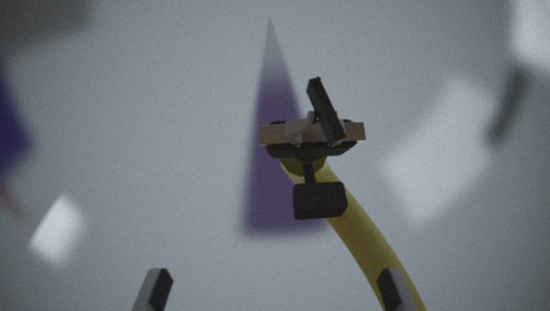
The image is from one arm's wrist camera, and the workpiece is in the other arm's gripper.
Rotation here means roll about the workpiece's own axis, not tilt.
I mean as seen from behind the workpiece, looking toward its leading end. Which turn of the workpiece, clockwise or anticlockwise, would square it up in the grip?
Anticlockwise
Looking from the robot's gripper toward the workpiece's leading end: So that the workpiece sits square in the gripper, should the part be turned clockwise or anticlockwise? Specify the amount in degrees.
17° anticlockwise
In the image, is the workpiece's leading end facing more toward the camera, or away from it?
Toward
